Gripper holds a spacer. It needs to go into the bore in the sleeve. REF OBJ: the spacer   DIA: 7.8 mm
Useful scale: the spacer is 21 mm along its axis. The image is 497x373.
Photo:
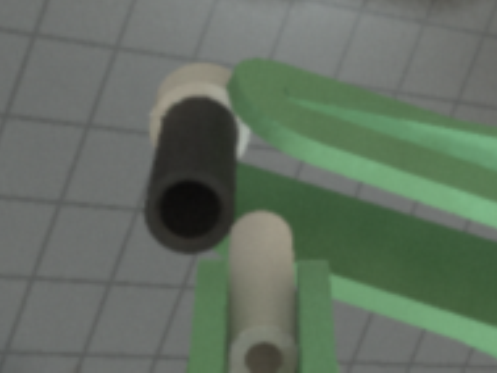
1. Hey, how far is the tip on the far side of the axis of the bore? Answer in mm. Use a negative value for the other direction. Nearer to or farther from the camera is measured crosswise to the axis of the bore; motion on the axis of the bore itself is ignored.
0.0
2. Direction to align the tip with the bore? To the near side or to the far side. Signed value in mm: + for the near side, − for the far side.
0.0
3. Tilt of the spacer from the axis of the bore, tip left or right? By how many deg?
left, 1.4°
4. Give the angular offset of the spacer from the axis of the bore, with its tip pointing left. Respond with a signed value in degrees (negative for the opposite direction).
+1.4
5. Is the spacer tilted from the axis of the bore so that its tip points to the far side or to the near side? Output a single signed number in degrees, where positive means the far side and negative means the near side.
-2.2
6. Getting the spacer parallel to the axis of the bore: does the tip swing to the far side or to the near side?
far side
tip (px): [260, 239]
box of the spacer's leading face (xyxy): [229, 211, 291, 267]
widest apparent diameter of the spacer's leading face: 62 px
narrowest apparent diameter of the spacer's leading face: 56 px
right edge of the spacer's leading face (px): [291, 241]
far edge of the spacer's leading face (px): [258, 267]
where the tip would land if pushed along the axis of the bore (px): [260, 217]
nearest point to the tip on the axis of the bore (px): [186, 234]
